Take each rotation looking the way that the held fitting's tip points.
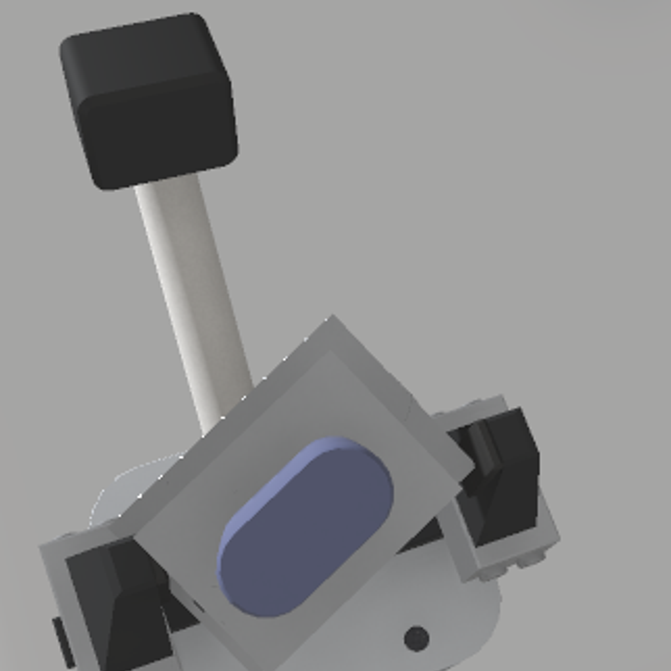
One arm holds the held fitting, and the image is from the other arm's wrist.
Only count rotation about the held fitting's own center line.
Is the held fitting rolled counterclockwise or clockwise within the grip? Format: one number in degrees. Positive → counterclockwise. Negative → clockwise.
-26
